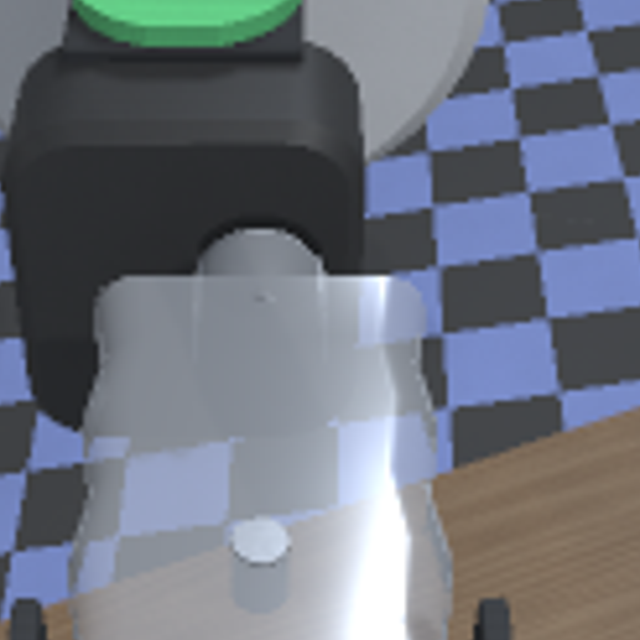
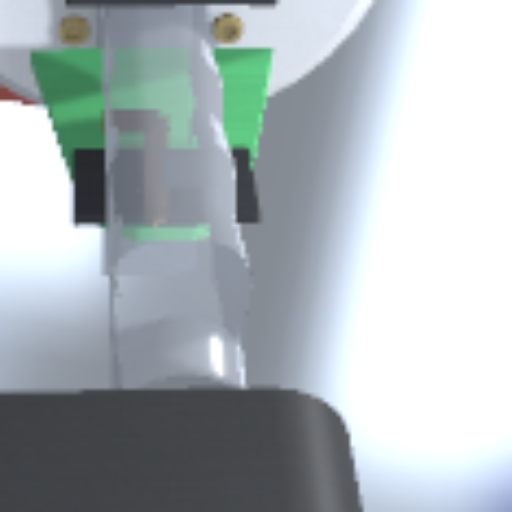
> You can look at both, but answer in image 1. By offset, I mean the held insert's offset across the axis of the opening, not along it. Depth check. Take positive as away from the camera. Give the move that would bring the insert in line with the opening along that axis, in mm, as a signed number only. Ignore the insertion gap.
+2.4
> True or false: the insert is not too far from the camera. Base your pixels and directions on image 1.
True
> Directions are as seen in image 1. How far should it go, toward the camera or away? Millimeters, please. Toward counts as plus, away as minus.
-2.4 mm
